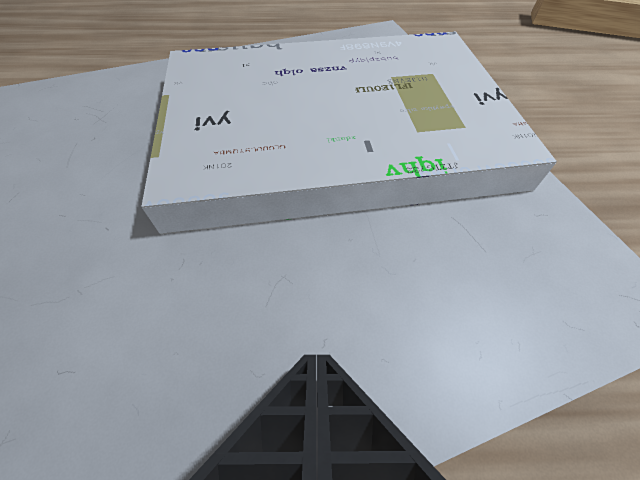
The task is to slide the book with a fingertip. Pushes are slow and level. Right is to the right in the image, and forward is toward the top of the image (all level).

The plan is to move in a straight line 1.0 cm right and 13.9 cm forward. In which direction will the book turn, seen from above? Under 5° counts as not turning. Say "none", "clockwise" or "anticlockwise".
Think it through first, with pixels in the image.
The push goes from (316, 363) to (335, 116).
In the image, it goes mostly up.
The center of mass is at (334, 114).
The push's line passes through the center of mass.
Pushing up, through the center of mass, slides it with almost no turn.
Answer: none

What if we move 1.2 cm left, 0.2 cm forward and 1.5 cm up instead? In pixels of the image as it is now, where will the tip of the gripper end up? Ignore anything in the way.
(280, 345)
